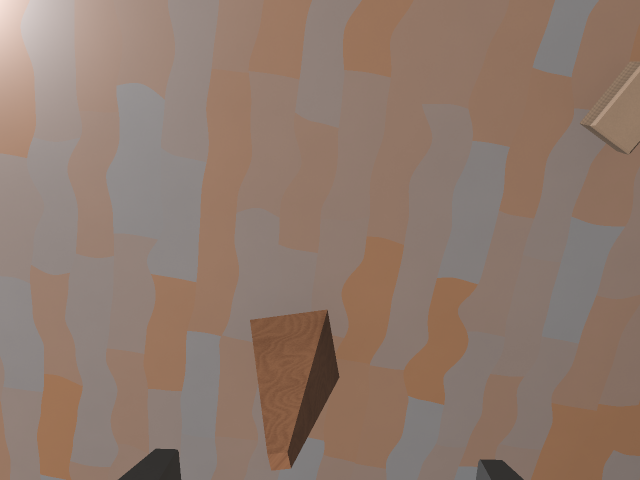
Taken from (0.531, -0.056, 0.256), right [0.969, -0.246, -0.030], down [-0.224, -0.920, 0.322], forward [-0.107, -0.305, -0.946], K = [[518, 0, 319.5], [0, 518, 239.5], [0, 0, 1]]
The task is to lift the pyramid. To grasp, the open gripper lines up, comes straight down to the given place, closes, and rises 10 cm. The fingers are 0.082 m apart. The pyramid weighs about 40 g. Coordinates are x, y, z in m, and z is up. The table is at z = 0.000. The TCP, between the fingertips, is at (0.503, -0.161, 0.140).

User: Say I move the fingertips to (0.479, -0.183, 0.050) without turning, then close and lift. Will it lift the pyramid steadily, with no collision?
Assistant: Yes.
